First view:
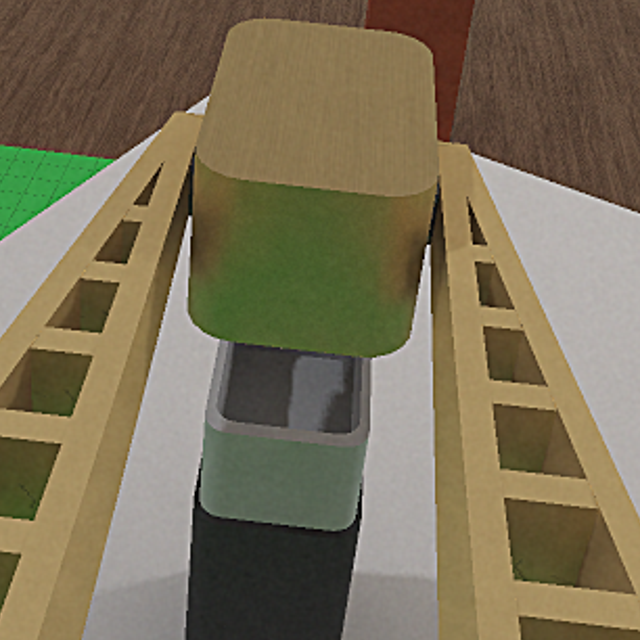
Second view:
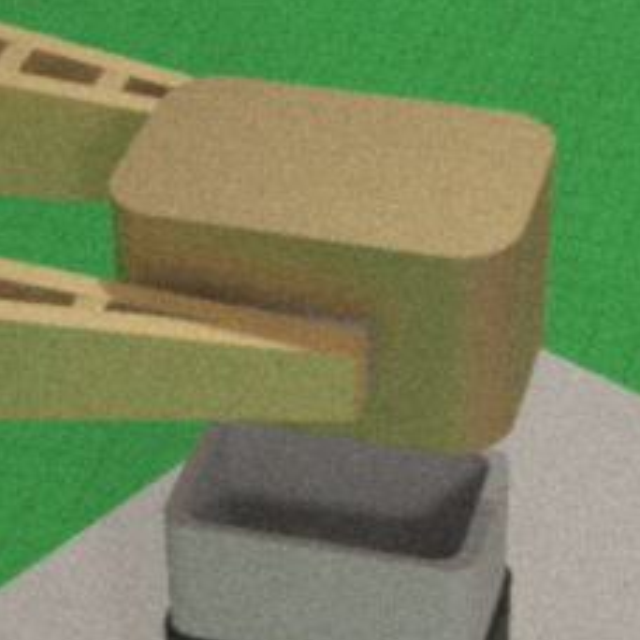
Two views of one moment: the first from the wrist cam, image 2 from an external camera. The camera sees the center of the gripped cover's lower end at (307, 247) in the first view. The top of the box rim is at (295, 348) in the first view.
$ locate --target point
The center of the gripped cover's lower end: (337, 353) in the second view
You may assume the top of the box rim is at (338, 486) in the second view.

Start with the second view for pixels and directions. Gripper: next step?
It's lined up and straight, so slide it straight on.
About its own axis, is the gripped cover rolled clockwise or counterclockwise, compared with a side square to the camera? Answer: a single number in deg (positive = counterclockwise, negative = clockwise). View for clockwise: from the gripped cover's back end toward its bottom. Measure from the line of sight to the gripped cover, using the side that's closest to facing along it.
-15
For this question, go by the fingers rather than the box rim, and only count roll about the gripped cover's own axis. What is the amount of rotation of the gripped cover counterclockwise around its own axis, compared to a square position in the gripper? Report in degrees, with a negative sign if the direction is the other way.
0
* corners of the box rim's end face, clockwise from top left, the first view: (234, 264), (374, 280), (369, 450), (201, 429)
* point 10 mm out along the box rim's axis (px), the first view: (301, 297)
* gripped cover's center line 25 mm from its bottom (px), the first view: (324, 97)
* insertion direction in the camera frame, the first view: [-0.09, 0.86, 0.50]
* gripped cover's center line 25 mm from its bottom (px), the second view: (334, 162)
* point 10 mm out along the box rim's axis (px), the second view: (337, 418)
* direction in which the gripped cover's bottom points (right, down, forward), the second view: [0.01, 0.79, 0.61]
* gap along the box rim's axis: 19.1 mm
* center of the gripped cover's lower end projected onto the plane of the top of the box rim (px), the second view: (338, 486)
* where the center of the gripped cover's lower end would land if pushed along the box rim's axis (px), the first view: (295, 348)
